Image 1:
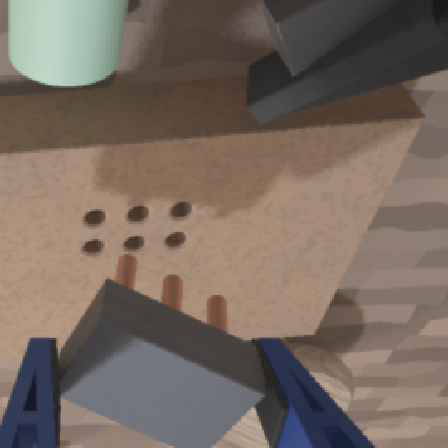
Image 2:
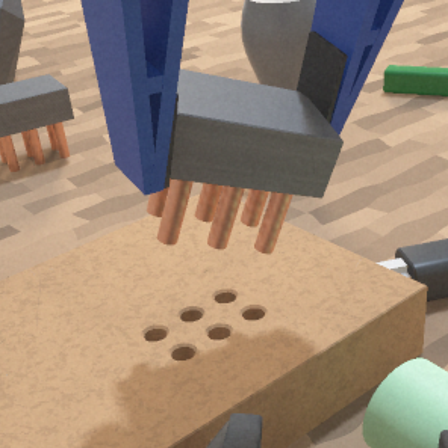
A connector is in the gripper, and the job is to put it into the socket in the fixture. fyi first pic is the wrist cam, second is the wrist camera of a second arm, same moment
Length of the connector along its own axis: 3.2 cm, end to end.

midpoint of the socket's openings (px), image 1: [137, 230]
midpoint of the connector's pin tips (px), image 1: [160, 299]
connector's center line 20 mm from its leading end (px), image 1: [155, 354]
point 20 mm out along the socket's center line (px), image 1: [150, 285]
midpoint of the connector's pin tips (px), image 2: [210, 230]
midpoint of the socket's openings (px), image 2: [204, 322]
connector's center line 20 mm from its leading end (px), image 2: [232, 153]
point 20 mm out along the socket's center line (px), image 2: [195, 257]
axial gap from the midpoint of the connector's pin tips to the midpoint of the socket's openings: 30 mm
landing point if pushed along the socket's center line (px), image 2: [223, 332]
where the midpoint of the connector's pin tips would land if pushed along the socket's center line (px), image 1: [138, 212]
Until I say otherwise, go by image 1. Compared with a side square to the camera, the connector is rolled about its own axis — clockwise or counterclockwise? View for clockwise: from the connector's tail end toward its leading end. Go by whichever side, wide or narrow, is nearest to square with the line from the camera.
clockwise
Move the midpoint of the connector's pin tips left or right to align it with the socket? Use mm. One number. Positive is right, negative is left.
-1
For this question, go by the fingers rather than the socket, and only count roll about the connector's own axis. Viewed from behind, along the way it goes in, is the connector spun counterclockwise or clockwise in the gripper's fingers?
clockwise
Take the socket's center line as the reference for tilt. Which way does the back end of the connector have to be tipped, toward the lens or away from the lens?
Away from the lens
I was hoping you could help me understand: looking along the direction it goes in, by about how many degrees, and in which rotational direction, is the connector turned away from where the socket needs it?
24° clockwise
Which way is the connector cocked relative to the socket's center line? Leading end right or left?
right
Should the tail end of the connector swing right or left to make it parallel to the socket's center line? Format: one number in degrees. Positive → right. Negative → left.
11
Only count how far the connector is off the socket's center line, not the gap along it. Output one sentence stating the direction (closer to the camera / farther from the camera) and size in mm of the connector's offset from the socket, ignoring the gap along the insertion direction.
The connector is 7 mm closer to the camera.
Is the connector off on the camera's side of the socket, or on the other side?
the camera's side
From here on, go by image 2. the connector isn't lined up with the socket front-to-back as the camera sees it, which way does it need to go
back, away from the camera
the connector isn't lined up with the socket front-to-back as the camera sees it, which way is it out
forward, toward the camera
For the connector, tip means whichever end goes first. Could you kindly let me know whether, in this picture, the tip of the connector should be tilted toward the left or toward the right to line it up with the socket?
The tip should be tilted toward the right.
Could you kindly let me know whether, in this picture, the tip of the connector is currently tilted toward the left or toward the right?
The tip is tilted toward the left.
